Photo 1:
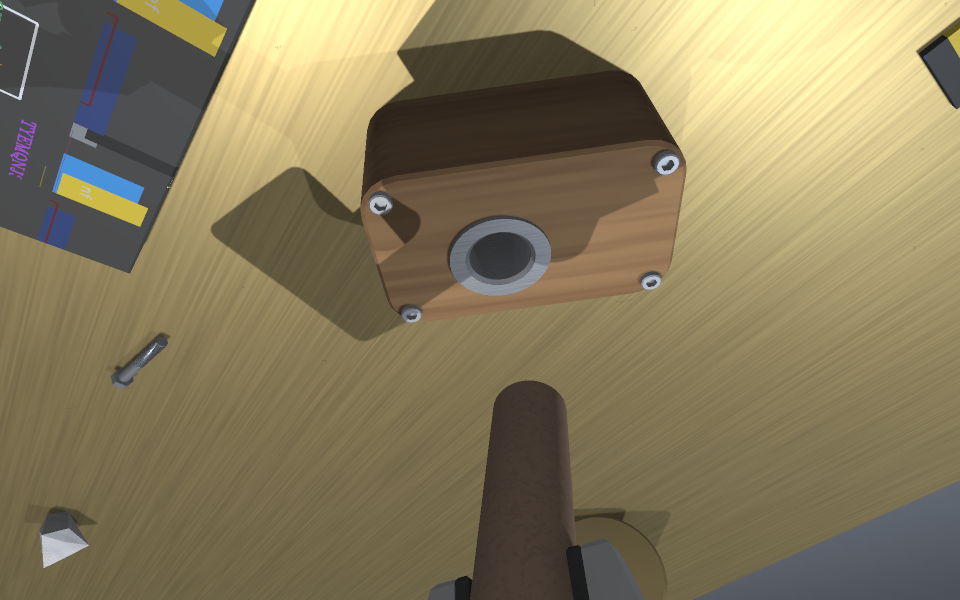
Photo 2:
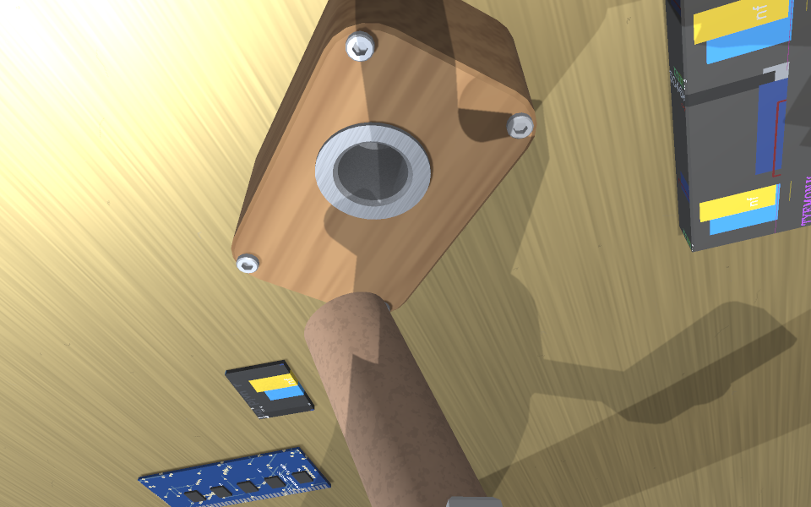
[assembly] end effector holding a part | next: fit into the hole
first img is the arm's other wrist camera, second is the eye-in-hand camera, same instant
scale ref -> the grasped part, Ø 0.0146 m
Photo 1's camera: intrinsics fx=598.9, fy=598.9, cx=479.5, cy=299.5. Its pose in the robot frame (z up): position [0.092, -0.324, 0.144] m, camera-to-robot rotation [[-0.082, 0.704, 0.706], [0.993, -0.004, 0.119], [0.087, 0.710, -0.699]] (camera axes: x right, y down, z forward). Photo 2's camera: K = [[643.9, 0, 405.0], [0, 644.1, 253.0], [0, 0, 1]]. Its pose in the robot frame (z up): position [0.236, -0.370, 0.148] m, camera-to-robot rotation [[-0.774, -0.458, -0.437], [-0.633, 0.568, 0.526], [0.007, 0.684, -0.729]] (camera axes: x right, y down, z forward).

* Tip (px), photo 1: [529, 411]
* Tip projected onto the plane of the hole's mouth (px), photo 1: [505, 268]
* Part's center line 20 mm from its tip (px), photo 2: [392, 422]
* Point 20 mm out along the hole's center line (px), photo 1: [510, 319]
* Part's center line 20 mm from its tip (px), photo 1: [528, 480]
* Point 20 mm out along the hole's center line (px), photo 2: [369, 236]
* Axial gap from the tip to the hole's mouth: 42.3 mm
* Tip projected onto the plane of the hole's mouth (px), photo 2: [358, 172]
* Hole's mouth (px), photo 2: [372, 175]
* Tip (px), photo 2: [346, 322]
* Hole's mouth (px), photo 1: [500, 259]

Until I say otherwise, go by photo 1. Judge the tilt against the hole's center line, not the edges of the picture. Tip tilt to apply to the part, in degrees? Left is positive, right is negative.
+7°

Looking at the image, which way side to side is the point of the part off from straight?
Right

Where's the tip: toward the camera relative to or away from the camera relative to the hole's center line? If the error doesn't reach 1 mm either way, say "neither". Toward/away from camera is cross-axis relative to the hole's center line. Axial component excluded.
Away

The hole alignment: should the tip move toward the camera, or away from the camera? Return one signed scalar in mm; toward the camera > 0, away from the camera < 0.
+3.2
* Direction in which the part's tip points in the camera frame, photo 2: [-0.40, -0.67, 0.62]

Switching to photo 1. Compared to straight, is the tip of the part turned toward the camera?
No

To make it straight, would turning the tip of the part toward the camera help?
Yes

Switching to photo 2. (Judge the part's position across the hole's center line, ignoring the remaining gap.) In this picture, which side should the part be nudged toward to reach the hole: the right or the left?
It should be nudged toward the right.
